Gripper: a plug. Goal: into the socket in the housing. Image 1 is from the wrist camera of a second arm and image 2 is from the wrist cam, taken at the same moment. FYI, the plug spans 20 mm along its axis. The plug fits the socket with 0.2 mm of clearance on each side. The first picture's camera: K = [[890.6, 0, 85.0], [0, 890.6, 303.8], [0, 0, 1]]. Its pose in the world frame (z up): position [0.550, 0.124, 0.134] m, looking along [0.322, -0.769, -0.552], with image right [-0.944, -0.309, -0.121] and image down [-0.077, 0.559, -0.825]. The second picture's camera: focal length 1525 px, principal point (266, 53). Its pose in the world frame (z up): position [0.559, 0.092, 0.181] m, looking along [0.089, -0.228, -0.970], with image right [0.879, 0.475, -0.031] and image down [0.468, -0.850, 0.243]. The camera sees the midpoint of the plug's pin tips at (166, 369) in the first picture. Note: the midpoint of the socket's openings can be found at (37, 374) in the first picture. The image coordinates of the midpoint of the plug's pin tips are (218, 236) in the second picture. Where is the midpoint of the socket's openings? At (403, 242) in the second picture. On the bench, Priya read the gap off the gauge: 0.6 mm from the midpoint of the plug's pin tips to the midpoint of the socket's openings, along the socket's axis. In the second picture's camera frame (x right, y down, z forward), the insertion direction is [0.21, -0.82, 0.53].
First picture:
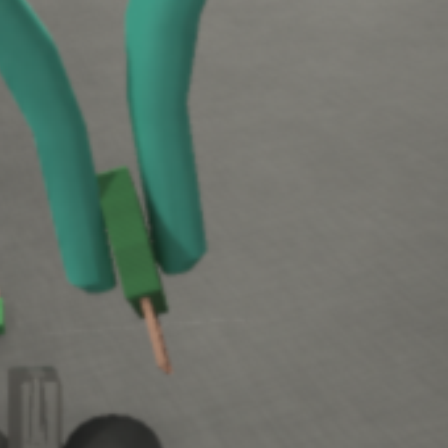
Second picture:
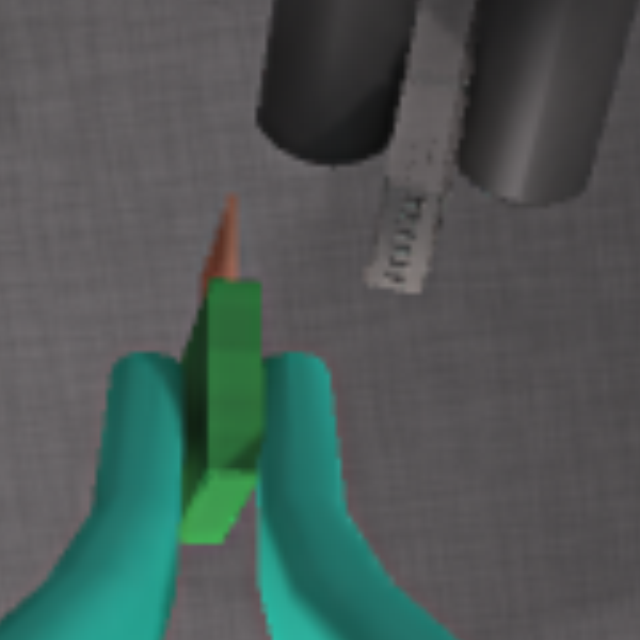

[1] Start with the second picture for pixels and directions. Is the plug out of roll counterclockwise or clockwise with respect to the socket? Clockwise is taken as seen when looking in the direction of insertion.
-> clockwise

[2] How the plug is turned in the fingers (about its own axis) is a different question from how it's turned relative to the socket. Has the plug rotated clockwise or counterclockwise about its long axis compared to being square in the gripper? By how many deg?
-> clockwise, 9°

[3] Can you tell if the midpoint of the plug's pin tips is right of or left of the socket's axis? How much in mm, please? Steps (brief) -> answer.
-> Leading end at (218, 236), socket at (403, 242)
Gap along the axis ≈ 0.6 mm
Pushed straight in, it lands at (220, 229)
Its miss has a component of 181.9 px left
Scale that way ≈ 13.89 px/mm
Offset = 181.9 / 13.89 = 13.1 mm
Answer: left, 13.1 mm

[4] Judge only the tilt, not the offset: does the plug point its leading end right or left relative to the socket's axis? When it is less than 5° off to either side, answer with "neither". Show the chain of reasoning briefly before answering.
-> Leading end at (218, 236)
20 mm back along its center line: (215, 510)
If it were straight, that would be at (149, 502)
The difference has a component of 65.8 px right
At about 15.05 px/mm, that's 65.8 / 15.05 = 4.4 mm
Its rear end leans asin(4.4 / 20) = 13° that way, so its leading end points left
Answer: left

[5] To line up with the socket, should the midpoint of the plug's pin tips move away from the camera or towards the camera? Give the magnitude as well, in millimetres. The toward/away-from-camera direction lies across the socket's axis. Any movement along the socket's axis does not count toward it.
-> towards, 4.6 mm
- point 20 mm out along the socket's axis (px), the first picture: (35, 183)
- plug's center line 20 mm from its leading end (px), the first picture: (119, 191)
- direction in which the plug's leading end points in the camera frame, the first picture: [0.24, 0.96, -0.17]
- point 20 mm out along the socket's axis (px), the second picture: (352, 520)
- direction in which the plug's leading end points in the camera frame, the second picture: [-0.01, -0.84, 0.54]
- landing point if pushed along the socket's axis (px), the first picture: (166, 375)
